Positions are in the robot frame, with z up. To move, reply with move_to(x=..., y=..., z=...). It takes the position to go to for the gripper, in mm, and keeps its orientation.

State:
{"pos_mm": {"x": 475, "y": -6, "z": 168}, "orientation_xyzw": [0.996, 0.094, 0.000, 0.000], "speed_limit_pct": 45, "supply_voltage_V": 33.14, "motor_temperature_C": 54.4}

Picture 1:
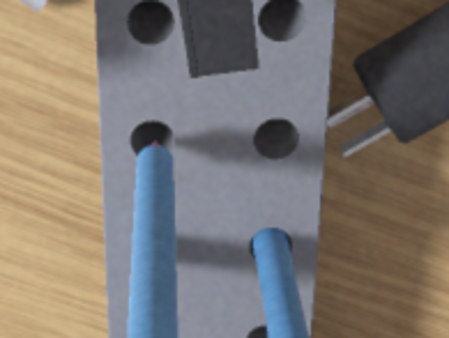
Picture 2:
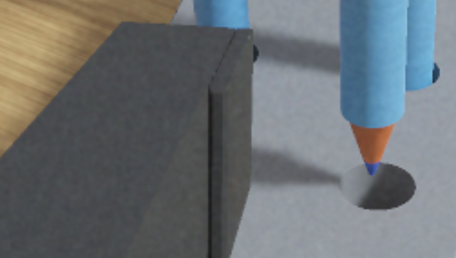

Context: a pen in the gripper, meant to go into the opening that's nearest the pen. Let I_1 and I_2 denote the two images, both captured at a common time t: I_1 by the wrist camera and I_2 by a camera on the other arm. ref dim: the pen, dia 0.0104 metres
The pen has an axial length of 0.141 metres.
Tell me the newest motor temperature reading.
54.4 C
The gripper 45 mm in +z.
move_to(x=475, y=-6, z=213)
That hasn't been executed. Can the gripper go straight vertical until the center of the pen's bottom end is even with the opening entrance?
move_to(x=475, y=-6, z=165)
